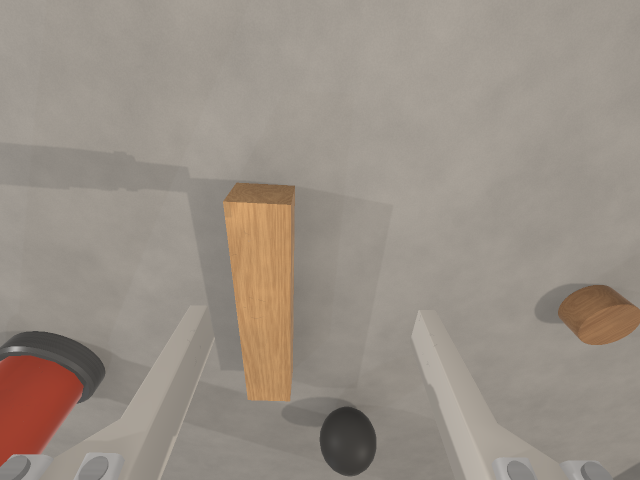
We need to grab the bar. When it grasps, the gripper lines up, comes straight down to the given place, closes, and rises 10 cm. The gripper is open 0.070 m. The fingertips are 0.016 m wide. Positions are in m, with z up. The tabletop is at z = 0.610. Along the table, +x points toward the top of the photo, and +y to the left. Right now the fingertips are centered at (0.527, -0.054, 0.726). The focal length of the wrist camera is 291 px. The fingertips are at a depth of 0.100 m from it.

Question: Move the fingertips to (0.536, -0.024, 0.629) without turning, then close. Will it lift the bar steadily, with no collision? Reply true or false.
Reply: true

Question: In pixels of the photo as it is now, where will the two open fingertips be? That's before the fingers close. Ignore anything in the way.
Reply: (210, 192) and (323, 195)

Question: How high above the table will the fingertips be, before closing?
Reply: 0.019 m

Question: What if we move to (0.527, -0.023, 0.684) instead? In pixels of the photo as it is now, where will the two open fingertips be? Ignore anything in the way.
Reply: (174, 254) and (323, 257)

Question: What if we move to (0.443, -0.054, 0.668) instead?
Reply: (263, 346) and (368, 348)
